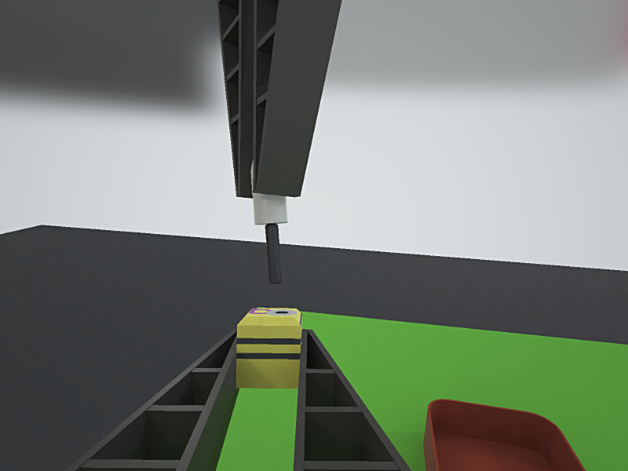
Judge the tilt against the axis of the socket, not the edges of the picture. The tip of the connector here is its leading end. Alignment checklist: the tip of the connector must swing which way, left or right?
left

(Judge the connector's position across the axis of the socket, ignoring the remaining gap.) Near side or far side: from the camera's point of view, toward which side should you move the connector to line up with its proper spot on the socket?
Far side

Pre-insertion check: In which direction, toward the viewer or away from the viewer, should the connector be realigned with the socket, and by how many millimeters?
Away from the viewer, 3 mm

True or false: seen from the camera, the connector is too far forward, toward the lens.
True

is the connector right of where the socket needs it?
no

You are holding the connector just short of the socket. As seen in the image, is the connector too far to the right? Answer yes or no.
No

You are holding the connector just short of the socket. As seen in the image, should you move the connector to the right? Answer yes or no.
Yes
